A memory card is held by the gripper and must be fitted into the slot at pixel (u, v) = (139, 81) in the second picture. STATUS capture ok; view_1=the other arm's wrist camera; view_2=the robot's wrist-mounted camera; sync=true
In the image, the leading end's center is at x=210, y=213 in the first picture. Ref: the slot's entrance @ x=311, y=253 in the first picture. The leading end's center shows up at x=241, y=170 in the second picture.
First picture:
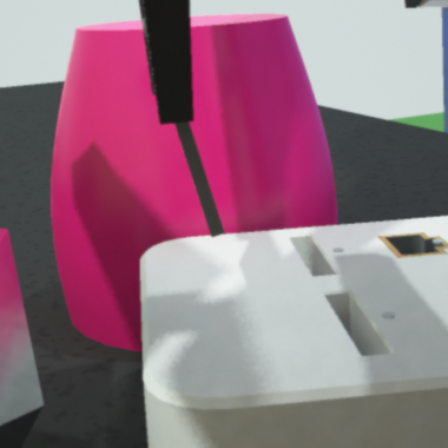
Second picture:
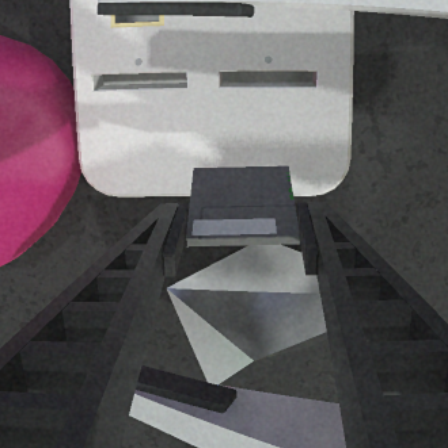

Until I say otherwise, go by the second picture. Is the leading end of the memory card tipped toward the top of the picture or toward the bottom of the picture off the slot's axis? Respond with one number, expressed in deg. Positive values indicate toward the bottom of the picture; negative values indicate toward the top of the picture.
-14

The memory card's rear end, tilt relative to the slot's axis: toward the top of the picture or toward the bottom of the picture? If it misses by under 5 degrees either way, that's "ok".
Down

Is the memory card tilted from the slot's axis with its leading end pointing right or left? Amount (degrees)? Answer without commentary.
Left, 2 degrees

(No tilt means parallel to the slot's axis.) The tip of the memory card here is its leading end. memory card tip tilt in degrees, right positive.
-2

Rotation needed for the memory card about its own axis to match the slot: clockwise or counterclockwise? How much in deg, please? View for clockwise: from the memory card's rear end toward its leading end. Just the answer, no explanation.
Clockwise, 1 degree

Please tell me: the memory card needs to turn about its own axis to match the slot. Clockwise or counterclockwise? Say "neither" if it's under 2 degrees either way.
neither

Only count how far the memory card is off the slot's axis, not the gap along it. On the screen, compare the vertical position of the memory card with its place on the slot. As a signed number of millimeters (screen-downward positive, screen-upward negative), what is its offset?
+21 mm

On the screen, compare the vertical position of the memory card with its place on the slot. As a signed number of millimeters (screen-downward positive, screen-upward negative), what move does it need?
-21 mm
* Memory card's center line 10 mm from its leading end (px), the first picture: x=191, y=155
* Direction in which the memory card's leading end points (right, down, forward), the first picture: [0.29, 0.93, 0.20]
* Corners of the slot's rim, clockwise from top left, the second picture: x=92, y=75, x=186, y=72, x=187, y=87, x=93, y=90
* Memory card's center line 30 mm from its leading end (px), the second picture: x=242, y=236
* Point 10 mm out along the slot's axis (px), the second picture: x=132, y=85
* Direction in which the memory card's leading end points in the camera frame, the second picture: [0.00, -0.55, 0.84]
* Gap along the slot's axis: 17 mm
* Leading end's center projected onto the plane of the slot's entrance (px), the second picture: x=242, y=155
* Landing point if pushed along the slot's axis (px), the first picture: x=216, y=314
